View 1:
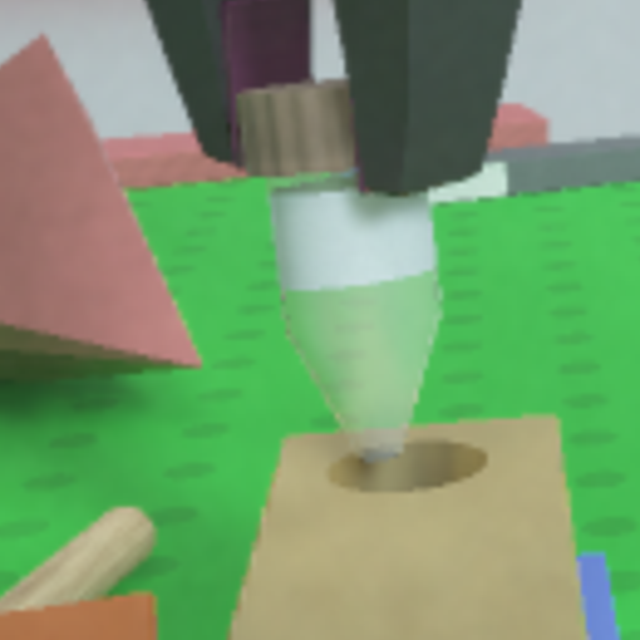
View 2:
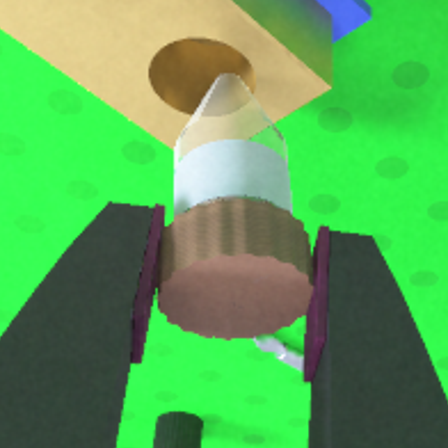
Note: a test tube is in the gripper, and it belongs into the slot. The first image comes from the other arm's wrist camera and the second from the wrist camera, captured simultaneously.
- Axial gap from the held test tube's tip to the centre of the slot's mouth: 0 mm

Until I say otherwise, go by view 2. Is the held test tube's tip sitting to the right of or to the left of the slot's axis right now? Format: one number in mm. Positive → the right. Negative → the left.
5
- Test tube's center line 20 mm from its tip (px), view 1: (361, 297)
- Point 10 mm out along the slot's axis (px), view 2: (197, 118)
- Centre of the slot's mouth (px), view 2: (202, 79)
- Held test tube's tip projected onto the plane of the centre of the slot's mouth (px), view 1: (380, 459)
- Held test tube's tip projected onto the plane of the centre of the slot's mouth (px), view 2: (228, 80)
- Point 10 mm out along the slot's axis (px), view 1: (403, 386)
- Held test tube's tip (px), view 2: (228, 82)
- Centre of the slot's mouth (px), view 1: (408, 465)

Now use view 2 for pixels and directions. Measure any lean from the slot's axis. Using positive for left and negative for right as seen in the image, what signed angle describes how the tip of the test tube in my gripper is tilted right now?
6°

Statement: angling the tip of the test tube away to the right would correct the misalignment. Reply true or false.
true
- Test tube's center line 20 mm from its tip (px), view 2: (231, 165)
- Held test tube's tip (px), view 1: (380, 456)

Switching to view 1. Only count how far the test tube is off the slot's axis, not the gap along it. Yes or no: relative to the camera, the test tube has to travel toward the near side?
Yes

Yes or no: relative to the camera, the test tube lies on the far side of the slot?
Yes
